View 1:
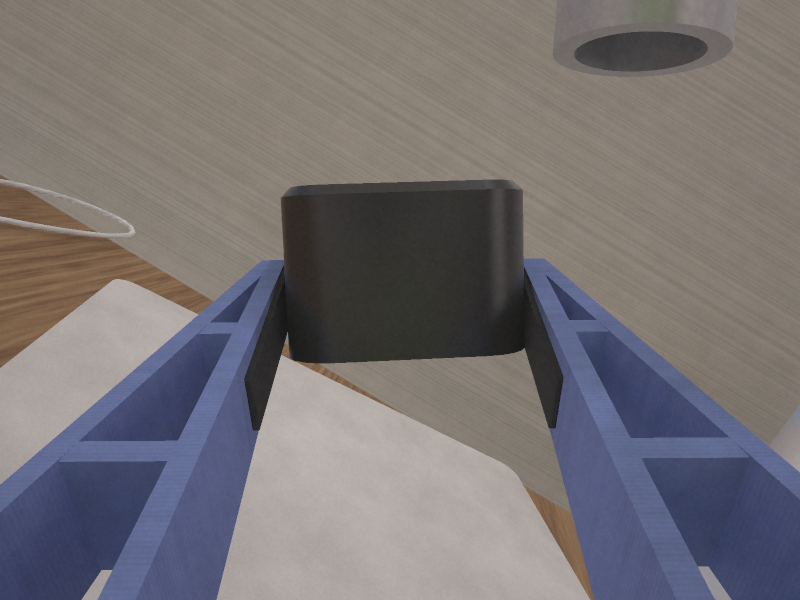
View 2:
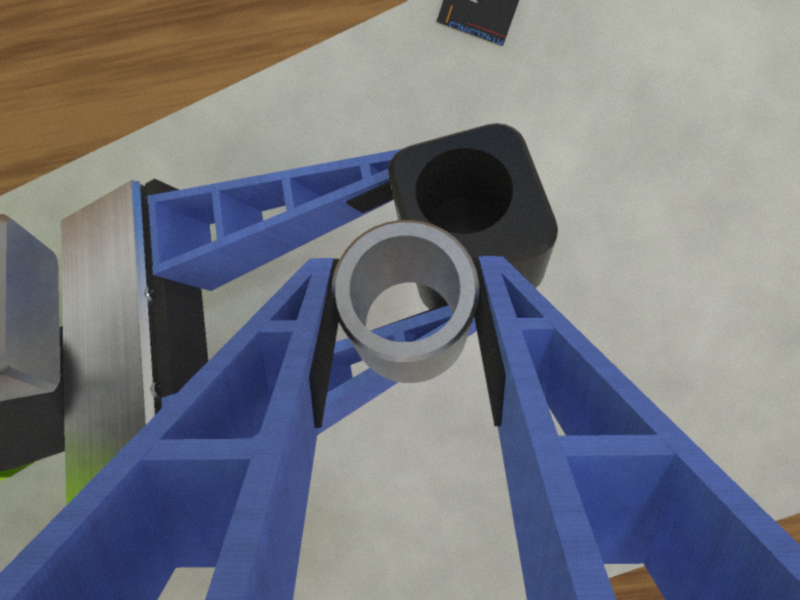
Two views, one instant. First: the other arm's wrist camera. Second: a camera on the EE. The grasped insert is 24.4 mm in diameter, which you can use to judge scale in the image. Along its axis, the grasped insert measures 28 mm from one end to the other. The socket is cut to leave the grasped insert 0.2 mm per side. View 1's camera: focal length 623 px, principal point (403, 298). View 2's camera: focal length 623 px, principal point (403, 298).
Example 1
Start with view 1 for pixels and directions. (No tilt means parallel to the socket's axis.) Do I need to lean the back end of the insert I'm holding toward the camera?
Yes.

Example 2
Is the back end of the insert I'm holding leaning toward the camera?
No.

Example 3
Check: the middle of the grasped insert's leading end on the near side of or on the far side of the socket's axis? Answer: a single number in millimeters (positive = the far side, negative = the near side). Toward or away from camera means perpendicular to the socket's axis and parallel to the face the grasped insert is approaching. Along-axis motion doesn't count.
-14

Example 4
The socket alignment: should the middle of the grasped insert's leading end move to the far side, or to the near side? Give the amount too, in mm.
far side, 14 mm

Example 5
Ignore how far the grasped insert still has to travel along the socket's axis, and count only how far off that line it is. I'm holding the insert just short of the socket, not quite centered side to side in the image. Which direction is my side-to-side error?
Rightward.

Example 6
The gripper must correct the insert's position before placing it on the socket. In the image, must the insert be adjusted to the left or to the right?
To the left

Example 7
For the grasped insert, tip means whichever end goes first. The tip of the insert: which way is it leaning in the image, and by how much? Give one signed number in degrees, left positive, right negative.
5°

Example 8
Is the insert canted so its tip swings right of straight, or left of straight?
Left
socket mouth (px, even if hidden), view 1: (387, 188)
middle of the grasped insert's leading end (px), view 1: (638, 53)
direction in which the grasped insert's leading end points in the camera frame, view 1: [-0.06, 0.99, 0.08]
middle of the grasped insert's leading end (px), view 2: (409, 324)
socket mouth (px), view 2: (463, 189)
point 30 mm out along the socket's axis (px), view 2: (464, 117)
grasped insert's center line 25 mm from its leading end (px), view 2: (405, 293)
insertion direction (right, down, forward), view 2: [0.09, 0.34, 0.94]
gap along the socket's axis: 17 mm
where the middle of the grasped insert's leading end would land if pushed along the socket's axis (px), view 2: (415, 346)
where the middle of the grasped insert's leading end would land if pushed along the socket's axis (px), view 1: (637, 171)

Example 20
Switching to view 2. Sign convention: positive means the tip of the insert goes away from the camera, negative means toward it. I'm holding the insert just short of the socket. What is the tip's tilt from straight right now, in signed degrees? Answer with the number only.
5

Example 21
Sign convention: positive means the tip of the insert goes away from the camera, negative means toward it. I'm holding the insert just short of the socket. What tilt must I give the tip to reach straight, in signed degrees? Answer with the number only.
-5
